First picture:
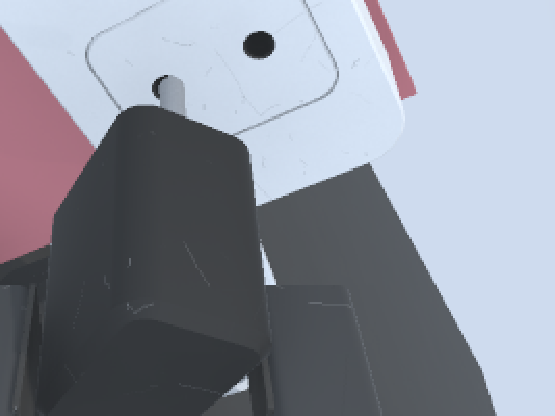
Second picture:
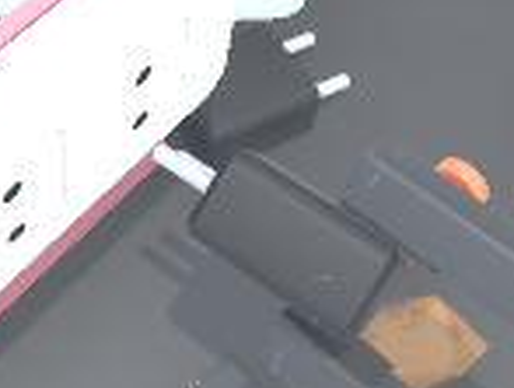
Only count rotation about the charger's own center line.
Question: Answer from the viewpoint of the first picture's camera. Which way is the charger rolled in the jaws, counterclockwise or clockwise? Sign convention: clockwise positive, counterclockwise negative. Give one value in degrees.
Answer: 27.1
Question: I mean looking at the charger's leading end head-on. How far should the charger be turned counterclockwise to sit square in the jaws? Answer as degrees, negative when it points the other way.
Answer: -27.1
